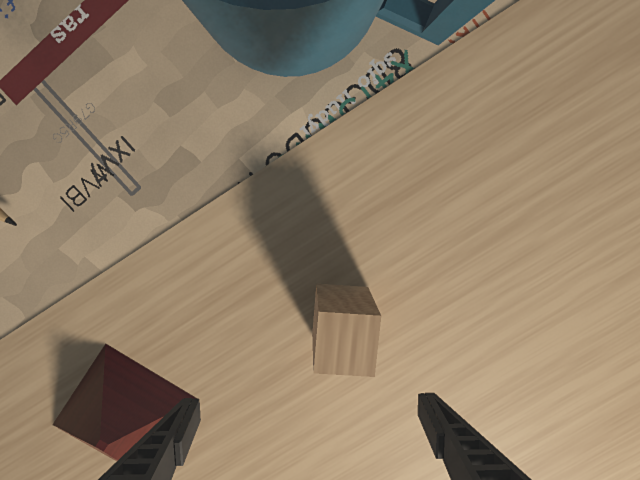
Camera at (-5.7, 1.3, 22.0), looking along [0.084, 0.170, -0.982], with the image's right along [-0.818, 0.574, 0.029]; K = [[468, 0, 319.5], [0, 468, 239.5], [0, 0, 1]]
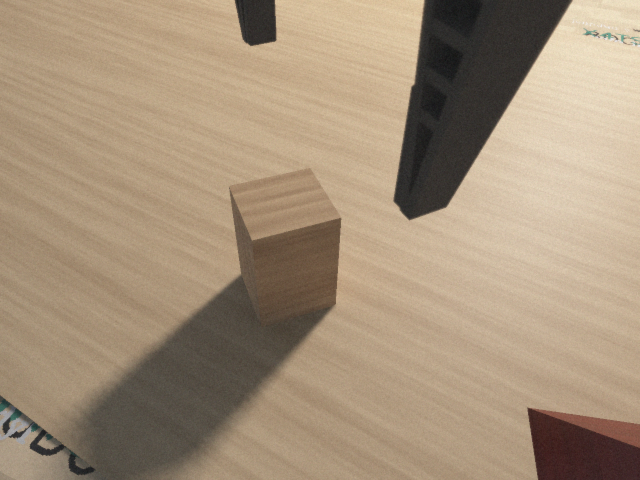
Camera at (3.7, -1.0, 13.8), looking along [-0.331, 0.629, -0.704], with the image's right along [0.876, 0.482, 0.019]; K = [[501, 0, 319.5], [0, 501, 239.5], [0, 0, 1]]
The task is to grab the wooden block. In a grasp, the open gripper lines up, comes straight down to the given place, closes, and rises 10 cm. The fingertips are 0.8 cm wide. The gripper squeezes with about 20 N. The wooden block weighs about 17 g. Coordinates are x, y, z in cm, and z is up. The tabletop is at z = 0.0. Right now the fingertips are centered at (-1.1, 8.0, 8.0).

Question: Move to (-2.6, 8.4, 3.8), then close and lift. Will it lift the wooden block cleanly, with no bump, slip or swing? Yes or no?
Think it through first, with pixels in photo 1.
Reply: Open fingertips: (258, 340) and (429, 336)
Their height above the table: 3.8 cm
Way in: clear.
The fingers overlap it by 0.3 cm from their tips.
Width at the pads: 2.5 cm
Once gripped, the pads press on it about 5° from head-on.
Weight: about 17 g
Center of mass: (343, 326), 0.2 cm horizontally from the middle of where it's gripped
The pads can hold that.
Answer: Yes
